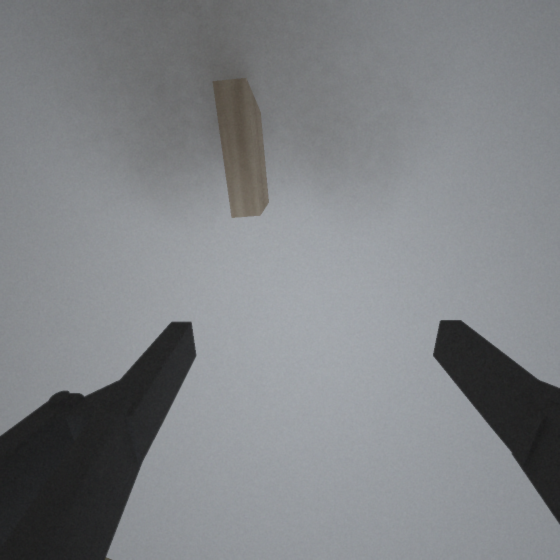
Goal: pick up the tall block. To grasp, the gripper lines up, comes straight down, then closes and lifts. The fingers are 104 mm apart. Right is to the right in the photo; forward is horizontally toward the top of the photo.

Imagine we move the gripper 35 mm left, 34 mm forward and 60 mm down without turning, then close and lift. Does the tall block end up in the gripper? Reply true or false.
false

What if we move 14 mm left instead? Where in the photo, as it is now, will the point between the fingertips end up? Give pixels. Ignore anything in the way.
(282, 337)

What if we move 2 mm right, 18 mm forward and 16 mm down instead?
(317, 287)

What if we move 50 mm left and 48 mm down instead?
(222, 293)

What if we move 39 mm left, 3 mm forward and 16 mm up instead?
(213, 354)
